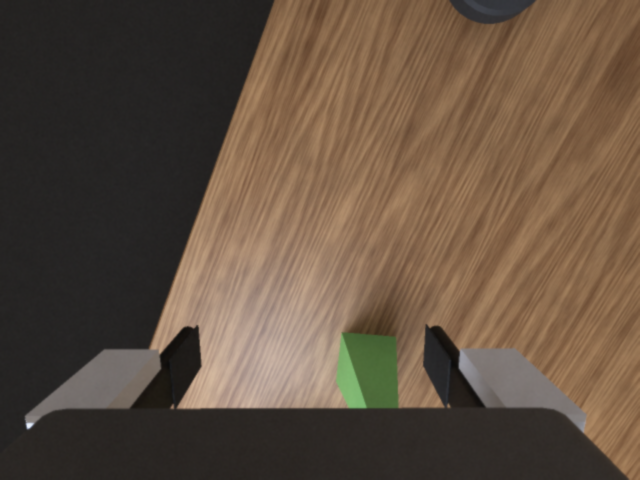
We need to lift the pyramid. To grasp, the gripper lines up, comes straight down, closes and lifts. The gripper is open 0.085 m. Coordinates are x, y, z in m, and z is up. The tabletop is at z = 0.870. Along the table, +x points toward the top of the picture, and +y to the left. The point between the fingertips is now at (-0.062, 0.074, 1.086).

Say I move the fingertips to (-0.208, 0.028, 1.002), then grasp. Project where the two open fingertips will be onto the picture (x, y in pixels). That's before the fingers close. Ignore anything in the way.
(320, 478) and (442, 478)

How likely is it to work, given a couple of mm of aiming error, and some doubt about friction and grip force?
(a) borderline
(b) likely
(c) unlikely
a

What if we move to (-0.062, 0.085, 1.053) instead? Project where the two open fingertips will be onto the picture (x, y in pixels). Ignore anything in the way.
(200, 310) and (379, 310)

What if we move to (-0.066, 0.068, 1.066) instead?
(230, 332) and (423, 332)
